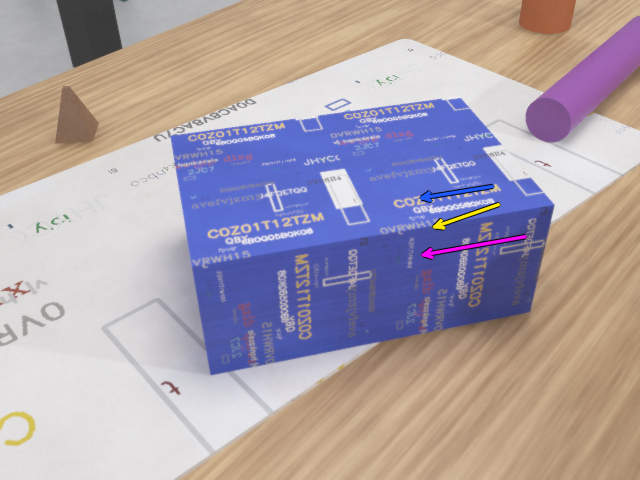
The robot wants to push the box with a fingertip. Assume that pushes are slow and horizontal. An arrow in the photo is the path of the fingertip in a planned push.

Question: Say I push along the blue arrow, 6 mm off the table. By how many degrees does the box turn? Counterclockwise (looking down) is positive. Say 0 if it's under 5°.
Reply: 9

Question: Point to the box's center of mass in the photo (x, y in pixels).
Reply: (346, 222)
